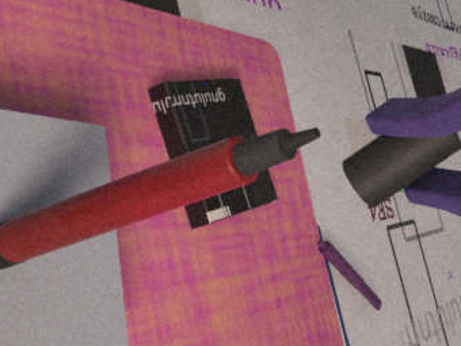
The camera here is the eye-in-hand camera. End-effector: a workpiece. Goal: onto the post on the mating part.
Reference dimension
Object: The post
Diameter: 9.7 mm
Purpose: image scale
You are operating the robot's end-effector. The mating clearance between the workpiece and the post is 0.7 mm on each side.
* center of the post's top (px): [317, 132]
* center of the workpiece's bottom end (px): [358, 184]
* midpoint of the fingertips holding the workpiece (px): [398, 150]
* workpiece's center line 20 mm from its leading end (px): [421, 141]
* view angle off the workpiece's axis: 77 deg
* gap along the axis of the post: 8.6 mm
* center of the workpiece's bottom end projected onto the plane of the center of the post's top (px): [330, 193]
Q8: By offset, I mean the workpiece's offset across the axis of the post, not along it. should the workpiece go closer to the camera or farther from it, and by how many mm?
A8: farther from the camera, 3.5 mm
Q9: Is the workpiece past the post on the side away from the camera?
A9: No
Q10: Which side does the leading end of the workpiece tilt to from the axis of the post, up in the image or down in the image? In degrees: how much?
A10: down, 15 deg
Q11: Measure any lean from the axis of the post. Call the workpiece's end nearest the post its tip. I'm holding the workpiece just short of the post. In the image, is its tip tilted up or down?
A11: Down
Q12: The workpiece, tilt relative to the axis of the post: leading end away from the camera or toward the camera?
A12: toward
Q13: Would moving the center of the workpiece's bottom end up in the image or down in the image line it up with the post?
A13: up
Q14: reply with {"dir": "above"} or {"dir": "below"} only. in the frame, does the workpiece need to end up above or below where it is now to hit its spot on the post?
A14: {"dir": "above"}
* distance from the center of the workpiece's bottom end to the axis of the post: 16.8 mm
